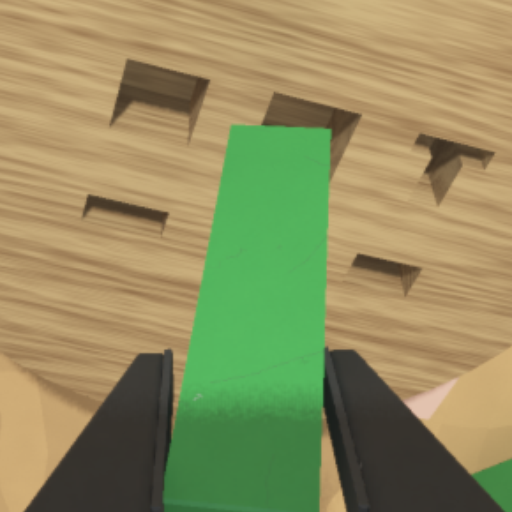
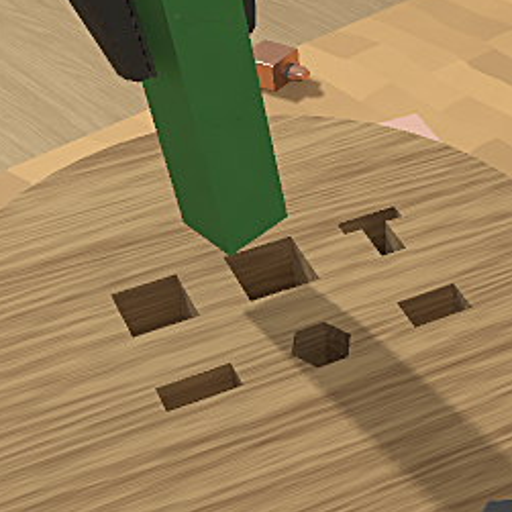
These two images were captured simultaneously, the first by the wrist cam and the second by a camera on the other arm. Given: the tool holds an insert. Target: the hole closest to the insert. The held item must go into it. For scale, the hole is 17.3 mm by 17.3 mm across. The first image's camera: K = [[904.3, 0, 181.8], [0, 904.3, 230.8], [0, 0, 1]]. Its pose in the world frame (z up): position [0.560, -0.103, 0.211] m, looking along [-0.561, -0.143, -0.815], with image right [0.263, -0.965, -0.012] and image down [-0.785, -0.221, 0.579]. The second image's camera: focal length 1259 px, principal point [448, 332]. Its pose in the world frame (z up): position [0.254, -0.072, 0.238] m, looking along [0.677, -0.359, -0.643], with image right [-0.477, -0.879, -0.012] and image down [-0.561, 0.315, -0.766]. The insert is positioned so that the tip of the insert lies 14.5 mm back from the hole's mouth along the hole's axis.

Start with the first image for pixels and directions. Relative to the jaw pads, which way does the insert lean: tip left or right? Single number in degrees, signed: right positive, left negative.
+7.4
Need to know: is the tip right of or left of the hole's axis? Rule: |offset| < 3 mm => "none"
Left
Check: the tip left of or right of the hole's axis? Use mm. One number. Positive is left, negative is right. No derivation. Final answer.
+5
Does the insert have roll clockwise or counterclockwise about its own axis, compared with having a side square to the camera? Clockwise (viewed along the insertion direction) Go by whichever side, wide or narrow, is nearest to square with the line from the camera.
Counterclockwise
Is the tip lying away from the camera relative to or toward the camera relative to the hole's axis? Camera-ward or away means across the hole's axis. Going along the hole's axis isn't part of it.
Toward
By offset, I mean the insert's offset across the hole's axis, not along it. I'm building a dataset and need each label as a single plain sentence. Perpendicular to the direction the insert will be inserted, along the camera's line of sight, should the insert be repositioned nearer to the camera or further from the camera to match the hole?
It should be repositioned further from the camera.
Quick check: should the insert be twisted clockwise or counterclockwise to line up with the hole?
clockwise
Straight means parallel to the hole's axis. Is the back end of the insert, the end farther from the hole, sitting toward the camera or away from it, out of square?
Toward the camera
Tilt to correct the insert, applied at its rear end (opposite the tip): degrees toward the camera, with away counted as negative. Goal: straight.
-2.2°
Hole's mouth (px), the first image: [302, 140]
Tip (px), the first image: [279, 166]
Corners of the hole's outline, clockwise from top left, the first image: [274, 91], [362, 114], [328, 185], [245, 164]
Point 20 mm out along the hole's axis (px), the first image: [310, 205]
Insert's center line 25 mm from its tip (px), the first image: [269, 258]
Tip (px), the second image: [235, 220]
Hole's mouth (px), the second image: [271, 267]
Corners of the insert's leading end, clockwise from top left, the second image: [183, 223], [240, 185], [288, 217], [230, 257]
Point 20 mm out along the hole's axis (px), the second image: [265, 201]
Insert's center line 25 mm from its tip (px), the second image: [213, 133]
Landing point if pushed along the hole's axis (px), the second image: [241, 268]
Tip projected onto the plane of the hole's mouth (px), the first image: [275, 120]
